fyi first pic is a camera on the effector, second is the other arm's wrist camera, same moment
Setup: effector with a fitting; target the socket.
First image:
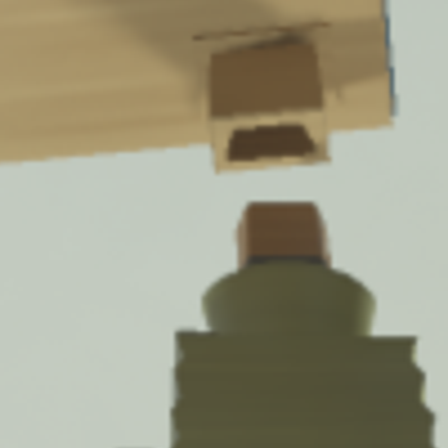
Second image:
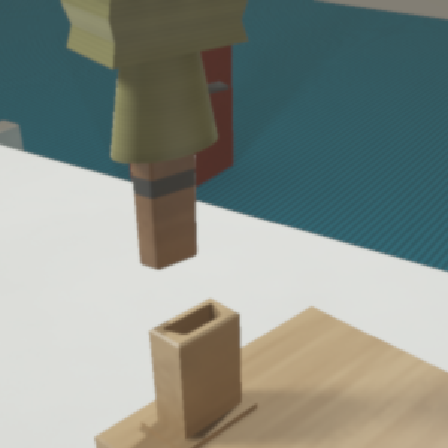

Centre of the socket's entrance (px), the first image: (269, 142)
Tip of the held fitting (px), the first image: (281, 215)
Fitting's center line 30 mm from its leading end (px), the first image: (294, 380)
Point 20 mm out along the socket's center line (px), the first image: (275, 232)
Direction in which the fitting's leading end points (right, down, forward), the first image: [0.03, -0.23, 0.97]
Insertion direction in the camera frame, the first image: [0.04, -0.26, 0.96]
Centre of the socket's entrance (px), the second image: (195, 319)
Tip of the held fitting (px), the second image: (172, 258)
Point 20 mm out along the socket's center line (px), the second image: (188, 203)
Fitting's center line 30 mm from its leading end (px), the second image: (160, 57)
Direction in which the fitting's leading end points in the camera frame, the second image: [-0.03, 0.79, 0.61]
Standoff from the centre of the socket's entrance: 9.8 mm
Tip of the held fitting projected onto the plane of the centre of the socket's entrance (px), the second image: (176, 312)
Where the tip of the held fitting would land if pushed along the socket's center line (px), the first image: (278, 172)
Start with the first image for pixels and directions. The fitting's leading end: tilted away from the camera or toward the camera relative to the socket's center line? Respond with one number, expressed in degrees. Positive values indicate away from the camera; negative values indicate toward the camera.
2
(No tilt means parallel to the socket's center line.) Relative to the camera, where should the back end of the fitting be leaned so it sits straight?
Away from the camera
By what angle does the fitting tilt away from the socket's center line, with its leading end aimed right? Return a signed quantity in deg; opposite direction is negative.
0
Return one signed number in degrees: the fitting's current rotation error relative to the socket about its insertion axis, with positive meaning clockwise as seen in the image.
6
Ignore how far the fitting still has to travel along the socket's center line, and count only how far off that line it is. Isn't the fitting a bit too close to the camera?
No
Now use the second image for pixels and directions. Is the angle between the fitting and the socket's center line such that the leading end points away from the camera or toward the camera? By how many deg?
Away, 1°
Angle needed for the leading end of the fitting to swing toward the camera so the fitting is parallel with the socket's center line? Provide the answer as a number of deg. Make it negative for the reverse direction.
1
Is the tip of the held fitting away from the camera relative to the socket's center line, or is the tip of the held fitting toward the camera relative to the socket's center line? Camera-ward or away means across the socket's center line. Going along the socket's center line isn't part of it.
Away
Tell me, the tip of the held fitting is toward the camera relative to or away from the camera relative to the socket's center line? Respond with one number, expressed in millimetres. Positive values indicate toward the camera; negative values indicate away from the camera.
-2.5
